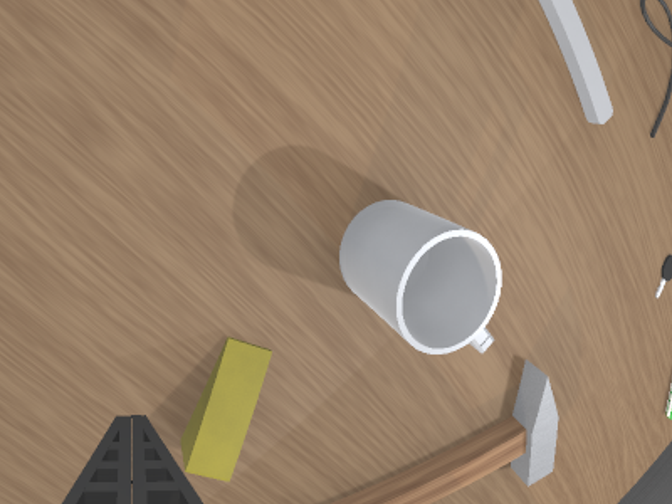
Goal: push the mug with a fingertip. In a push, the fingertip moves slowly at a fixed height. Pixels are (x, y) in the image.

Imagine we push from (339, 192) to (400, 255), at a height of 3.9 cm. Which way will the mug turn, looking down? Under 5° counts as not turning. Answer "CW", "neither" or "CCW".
neither
